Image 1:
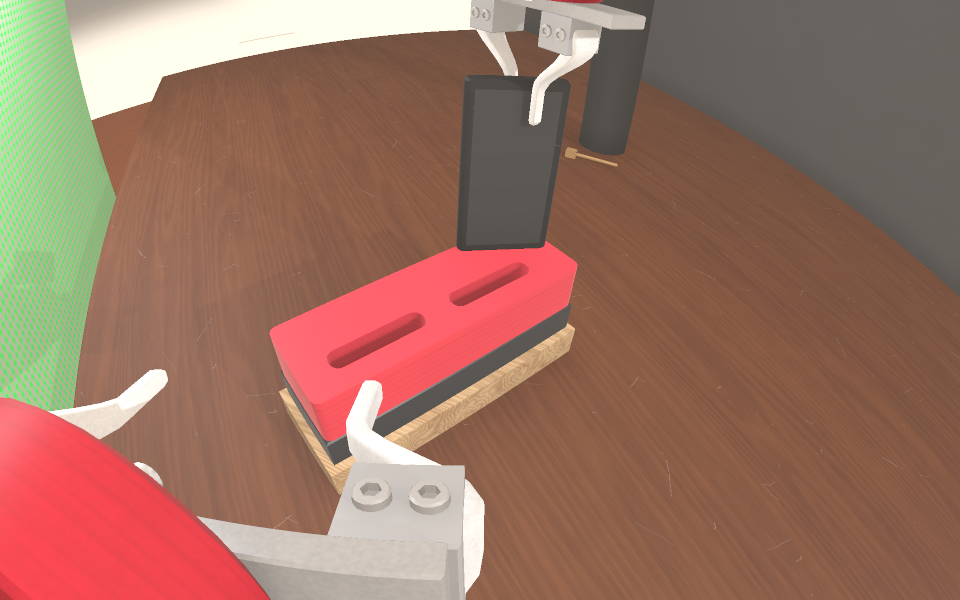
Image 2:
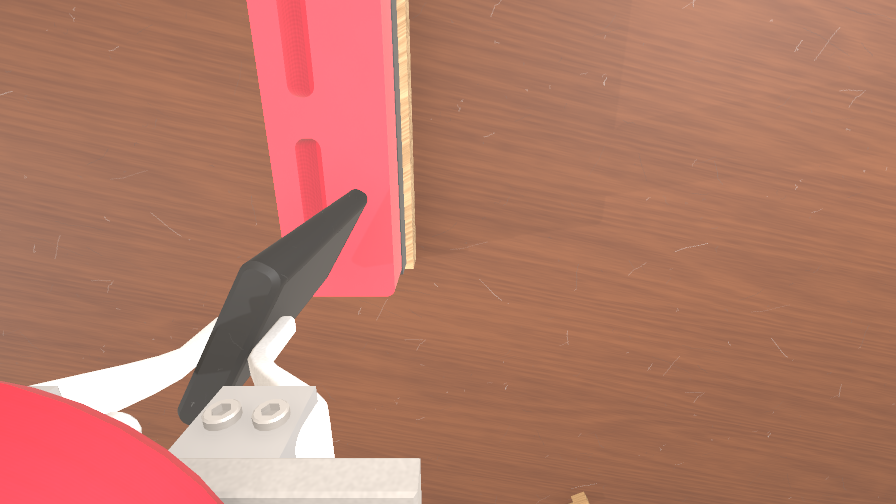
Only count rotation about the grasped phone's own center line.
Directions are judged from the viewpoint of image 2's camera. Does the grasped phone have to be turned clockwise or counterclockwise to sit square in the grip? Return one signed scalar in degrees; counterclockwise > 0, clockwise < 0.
+31
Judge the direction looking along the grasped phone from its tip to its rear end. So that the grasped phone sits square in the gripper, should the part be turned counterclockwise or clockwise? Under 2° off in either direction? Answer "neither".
Clockwise
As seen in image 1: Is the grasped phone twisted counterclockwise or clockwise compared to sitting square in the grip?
Clockwise
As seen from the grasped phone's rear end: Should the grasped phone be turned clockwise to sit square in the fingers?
No
